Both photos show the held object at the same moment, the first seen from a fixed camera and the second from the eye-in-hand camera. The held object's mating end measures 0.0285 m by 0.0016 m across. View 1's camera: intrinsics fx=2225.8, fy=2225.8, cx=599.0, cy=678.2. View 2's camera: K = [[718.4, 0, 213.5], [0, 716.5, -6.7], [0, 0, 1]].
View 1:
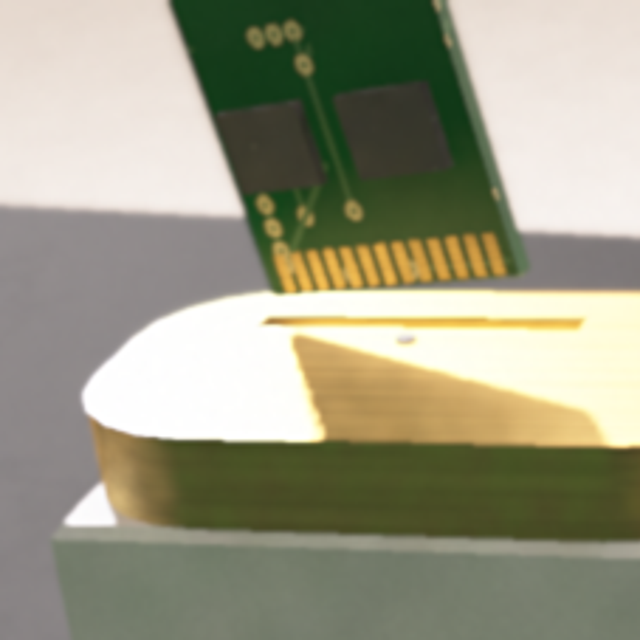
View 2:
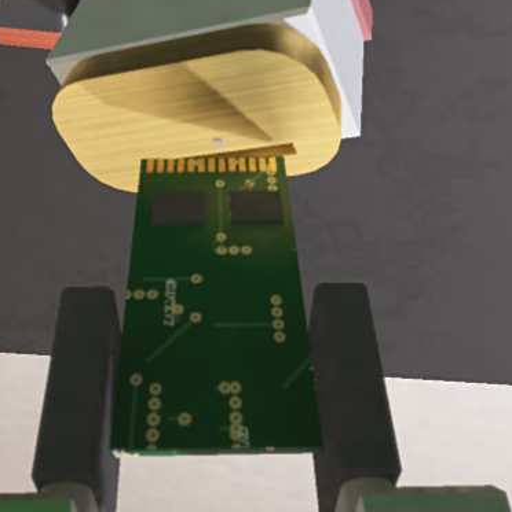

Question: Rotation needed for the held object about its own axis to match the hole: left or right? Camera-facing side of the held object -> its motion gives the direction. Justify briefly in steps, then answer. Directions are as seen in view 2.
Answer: Across its tip, its midline runs from [141, 161] to [284, 158]
Matched to the hole, that would run from [147, 179] to [280, 139]
So it's rolled about 21° right
Answer: Left
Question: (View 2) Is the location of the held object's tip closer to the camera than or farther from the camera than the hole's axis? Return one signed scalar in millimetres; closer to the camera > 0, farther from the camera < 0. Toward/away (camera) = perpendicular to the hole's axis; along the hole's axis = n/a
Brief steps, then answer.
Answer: View 2: tip at [212, 160], hole at [226, 157]
View 1: tip at [397, 284], hole at [419, 322]
Let g be the gap along the axis, d the offset away from view 2's camera, and s the offset to the right in view 2
s ≈ -2.6 mm
In view 2 it looks 1.1 mm out along the axis: 0.75 g + 0.66 d + 0.01 s = 1.1
In view 1 it looks -1.6 mm across the axis (right is positive): 0.76 d - 0.65 s = -1.6
Solving: g = 5.3 mm, d = -4.3 mm
Answer: 4.3
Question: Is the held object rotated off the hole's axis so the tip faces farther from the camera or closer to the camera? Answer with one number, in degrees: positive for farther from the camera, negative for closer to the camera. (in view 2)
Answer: 6
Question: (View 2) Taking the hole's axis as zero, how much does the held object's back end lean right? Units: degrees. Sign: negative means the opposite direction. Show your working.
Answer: Tip at [212, 160]
50 mm back along its center line: [215, 413]
If it were straight, that would be at [145, 421]
The difference has a component of 66.0 px right
At about 7.1 px/mm, that's 66.0 / 7.1 = 9.3 mm
Its back end leans asin(9.3 / 50) = 11° that way, so its tip points left
Answer: 11
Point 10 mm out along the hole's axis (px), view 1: [407, 214]
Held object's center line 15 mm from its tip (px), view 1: [340, 117]
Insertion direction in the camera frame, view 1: [0.07, 0.87, 0.49]
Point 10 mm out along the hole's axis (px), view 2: [217, 195]
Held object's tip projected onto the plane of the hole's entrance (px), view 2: [217, 140]
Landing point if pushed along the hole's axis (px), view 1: [404, 343]
